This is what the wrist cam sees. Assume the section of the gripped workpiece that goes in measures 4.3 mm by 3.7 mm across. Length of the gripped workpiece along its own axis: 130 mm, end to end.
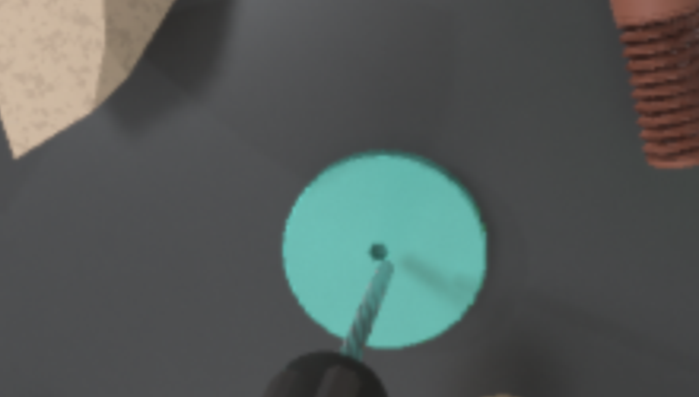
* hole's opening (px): [378, 253]
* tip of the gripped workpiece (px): [385, 267]
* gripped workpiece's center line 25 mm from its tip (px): [369, 308]
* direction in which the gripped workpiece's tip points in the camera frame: [0.06, -0.47, 0.88]
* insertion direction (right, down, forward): [0.00, -0.47, 0.88]
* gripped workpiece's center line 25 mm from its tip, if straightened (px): [376, 309]
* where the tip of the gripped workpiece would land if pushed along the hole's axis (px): [389, 252]

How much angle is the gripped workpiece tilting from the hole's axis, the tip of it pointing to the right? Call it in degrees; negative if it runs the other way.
3.3

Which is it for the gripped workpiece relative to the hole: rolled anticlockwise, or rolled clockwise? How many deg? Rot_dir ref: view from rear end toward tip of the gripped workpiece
Unclear from this view: somewhere between 26.0° clockwise and 18.0° anticlockwise. I'd look again from closer, or from another side.
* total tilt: 3.3°
